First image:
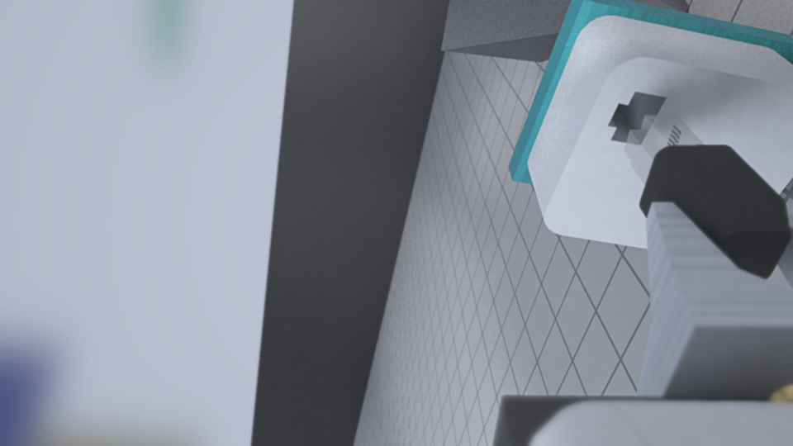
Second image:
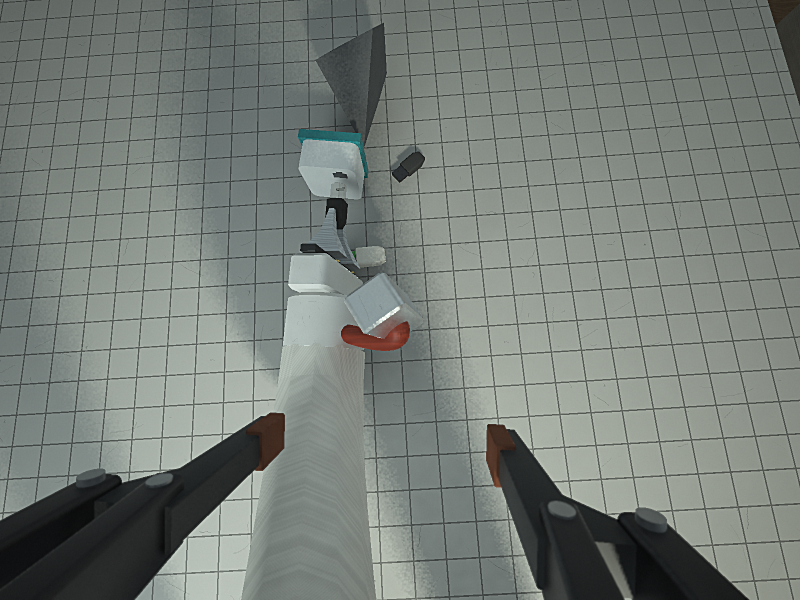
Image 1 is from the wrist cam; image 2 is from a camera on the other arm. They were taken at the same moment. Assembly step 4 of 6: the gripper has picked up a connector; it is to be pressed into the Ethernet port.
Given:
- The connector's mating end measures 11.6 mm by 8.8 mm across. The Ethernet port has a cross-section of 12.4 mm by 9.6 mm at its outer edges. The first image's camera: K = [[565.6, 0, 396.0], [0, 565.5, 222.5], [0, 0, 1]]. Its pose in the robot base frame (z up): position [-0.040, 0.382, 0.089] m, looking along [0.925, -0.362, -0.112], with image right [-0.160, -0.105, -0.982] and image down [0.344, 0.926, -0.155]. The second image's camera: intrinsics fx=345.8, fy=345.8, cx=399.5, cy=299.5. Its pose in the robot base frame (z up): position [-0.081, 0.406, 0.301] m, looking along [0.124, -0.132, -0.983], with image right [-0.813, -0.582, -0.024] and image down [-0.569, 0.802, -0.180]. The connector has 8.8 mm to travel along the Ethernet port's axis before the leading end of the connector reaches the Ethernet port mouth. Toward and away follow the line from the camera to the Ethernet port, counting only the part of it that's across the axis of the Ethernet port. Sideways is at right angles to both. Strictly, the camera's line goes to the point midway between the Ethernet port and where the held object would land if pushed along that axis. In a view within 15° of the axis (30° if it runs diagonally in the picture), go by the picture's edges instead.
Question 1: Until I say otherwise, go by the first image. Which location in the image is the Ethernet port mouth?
[637, 119]
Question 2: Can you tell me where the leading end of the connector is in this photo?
[652, 139]
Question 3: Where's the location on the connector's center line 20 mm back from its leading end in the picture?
[695, 193]
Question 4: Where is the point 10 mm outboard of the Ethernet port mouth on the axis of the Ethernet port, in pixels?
[653, 142]
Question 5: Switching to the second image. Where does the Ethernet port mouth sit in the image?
[340, 175]
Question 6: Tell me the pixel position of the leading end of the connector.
[339, 185]
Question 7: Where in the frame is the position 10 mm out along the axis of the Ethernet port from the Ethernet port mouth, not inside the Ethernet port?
[338, 186]
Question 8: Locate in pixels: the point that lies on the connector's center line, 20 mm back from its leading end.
[337, 207]
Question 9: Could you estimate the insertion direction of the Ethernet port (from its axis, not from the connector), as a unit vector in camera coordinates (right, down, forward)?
[0.10, -0.98, 0.18]
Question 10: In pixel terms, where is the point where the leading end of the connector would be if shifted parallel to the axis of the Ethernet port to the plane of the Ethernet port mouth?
[340, 175]
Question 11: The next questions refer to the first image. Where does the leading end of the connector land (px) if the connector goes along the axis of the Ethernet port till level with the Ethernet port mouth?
[638, 119]
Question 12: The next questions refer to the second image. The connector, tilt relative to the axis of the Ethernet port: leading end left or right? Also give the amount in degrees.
3 deg left
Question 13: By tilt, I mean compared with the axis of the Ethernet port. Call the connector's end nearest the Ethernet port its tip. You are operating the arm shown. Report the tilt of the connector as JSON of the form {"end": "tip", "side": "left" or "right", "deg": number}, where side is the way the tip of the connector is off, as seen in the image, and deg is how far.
{"end": "tip", "side": "left", "deg": 3}
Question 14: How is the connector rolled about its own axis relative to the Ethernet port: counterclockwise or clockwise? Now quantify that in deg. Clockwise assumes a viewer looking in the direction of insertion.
11 deg counterclockwise
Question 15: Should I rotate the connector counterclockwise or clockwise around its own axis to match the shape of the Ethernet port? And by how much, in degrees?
11 deg clockwise
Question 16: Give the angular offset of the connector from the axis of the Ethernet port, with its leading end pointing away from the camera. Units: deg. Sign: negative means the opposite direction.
-2
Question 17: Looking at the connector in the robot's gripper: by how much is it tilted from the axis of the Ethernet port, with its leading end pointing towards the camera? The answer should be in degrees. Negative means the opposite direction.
2
